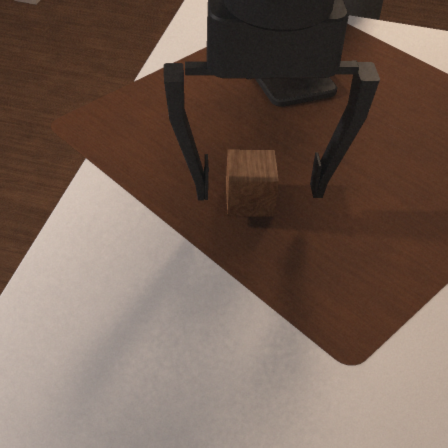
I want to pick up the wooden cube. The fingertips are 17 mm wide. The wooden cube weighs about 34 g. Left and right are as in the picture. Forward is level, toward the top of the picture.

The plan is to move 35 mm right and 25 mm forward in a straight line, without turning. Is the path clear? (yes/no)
no
